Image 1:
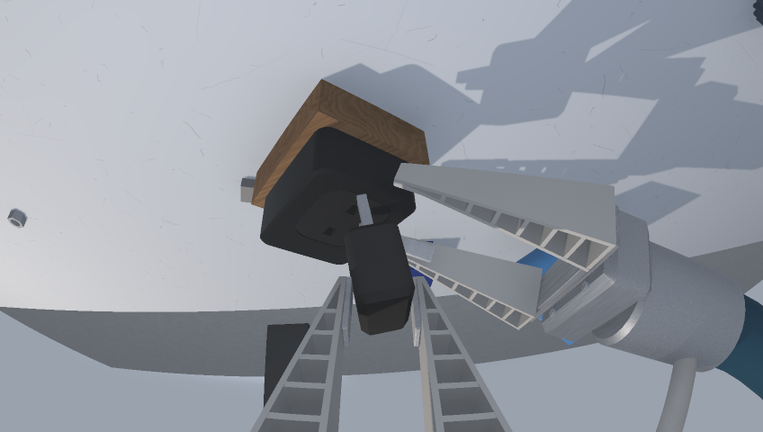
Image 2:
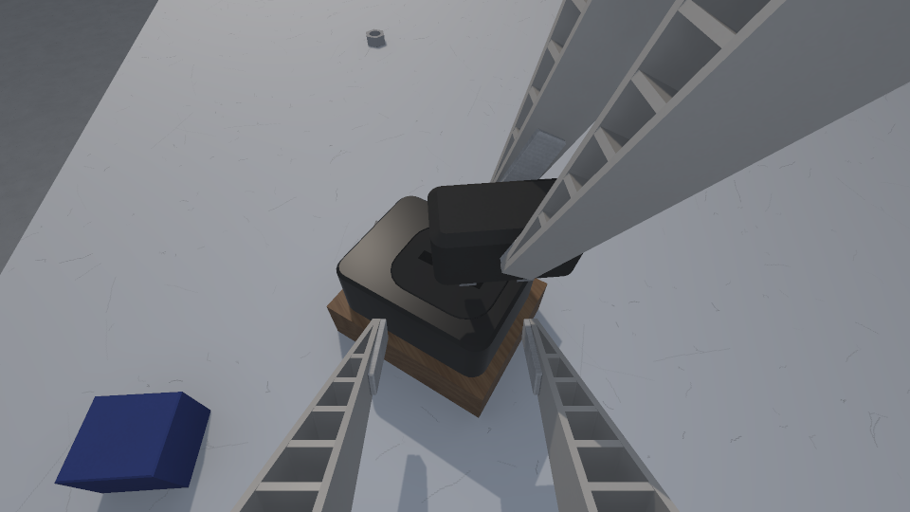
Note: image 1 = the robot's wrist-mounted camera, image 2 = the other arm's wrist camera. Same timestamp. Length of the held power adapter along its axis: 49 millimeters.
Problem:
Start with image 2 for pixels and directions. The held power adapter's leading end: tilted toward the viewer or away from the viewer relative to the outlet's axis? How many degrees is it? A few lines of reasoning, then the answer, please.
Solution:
If it were straight, the held power adapter would be seen about 35° from end-on
It's seen about 25° from end-on
Its rear end leans 35 - 25 = 10° toward the viewer, so its leading end points away from the viewer
Answer: 10 deg away
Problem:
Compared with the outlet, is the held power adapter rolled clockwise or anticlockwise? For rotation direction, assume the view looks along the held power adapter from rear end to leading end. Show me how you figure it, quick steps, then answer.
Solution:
Across its leading end, its midline runs from [459, 282] to [532, 276]
Matched to the outlet, that would run from [464, 262] to [529, 297]
So it's rolled about 36° anticlockwise
Answer: anticlockwise
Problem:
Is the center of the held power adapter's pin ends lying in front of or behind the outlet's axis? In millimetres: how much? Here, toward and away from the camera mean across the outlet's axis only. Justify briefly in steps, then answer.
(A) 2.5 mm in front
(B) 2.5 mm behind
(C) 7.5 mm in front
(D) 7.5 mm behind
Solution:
Image 2: leading end at [495, 279], outlet at [450, 269]
Image 1: leading end at [362, 212], outlet at [341, 221]
Let g be the gap along the axis, d the offset away from image 2's camera, and s the offset to the right in image 2
s ≈ 18.0 mm
In image 2 it looks -3.6 mm out along the axis: 0.58 g + 0.81 d - 0.08 s = -3.6
In image 1 it looks -3.9 mm out along the axis: 0.83 g - 0.05 d - 0.55 s = -3.9
Solving: g = 6.8 mm, d = -7.5 mm
Answer: C
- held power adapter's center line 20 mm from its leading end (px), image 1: [371, 252]
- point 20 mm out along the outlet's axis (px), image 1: [341, 257]
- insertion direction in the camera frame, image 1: [-0.05, -0.83, 0.56]
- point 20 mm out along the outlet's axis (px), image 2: [451, 237]
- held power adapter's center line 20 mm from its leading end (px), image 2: [501, 254]
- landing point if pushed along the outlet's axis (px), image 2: [494, 288]
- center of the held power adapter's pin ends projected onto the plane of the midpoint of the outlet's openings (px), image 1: [362, 200]
